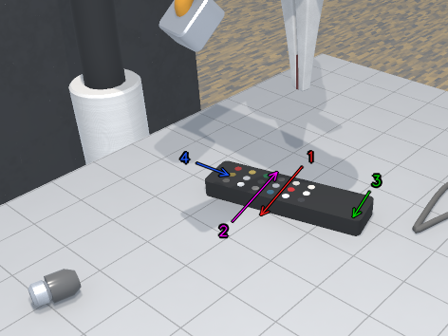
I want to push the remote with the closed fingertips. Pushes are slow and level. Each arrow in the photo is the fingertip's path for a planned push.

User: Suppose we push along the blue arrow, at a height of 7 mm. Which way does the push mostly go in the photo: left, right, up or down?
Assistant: right

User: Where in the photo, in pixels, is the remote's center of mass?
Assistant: [287, 196]

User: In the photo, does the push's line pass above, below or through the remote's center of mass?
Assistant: Through it

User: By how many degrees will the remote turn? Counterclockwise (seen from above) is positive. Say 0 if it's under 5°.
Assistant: 0
